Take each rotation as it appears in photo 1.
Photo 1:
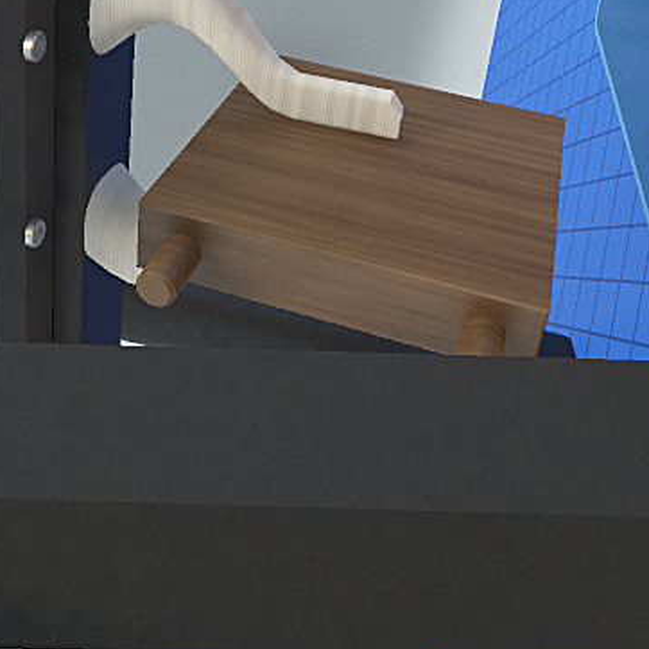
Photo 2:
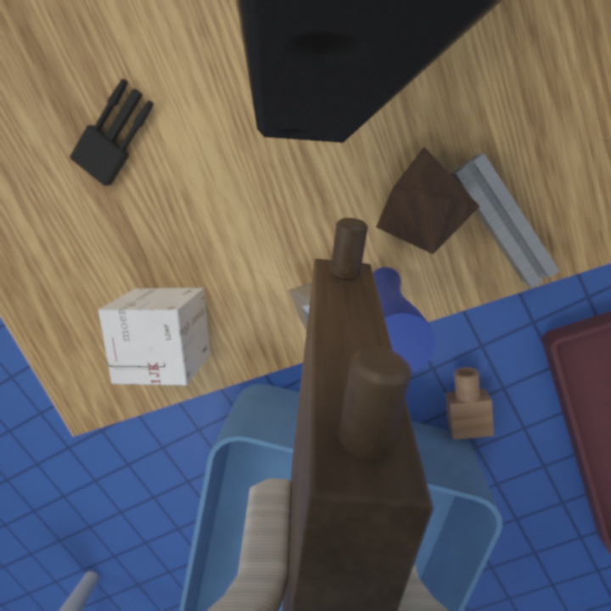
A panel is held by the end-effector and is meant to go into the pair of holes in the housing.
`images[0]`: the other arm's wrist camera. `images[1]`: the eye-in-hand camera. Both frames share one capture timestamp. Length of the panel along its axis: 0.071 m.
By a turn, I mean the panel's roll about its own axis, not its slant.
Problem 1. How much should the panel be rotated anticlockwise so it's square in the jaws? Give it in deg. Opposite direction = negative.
1
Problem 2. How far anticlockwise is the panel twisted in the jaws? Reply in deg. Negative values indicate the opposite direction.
-1
